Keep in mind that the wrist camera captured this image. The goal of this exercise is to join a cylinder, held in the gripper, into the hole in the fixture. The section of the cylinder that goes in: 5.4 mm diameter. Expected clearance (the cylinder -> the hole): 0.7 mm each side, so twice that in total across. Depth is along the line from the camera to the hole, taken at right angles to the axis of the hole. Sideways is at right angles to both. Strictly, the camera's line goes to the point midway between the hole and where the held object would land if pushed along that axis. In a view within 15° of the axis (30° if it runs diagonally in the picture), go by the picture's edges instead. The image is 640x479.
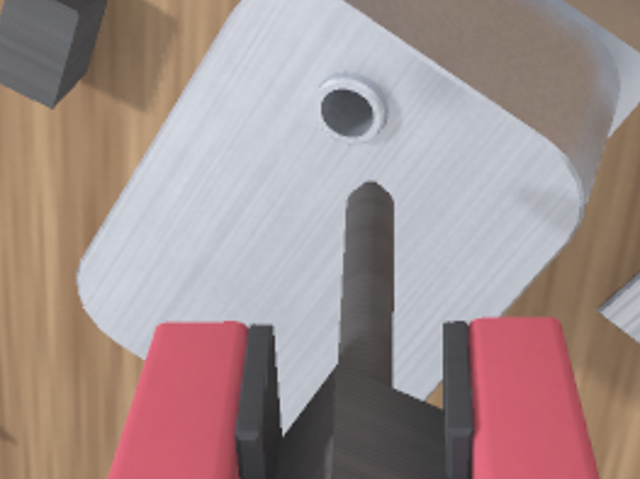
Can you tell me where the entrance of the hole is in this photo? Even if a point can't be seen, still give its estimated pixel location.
[347, 113]
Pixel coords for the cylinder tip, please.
[370, 188]
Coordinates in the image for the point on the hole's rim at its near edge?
[358, 93]
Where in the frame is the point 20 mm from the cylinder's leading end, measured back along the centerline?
[367, 299]
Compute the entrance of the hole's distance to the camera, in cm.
17.8 cm
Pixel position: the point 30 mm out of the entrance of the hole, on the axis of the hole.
[259, 256]
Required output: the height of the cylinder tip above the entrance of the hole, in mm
10.7
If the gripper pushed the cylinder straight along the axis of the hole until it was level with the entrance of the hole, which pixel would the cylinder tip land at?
[396, 140]
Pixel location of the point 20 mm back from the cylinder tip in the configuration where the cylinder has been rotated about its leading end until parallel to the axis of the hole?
[314, 292]
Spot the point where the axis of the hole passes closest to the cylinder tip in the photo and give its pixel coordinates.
[319, 159]
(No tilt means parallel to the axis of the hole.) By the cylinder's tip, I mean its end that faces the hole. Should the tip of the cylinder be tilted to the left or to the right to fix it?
The tip should be tilted to the right.
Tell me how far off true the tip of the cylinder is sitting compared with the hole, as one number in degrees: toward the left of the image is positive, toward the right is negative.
15°
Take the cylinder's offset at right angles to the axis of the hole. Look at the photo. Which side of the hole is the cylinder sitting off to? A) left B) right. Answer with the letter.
B
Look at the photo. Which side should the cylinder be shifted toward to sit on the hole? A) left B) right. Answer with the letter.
A
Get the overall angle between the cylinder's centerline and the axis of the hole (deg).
16
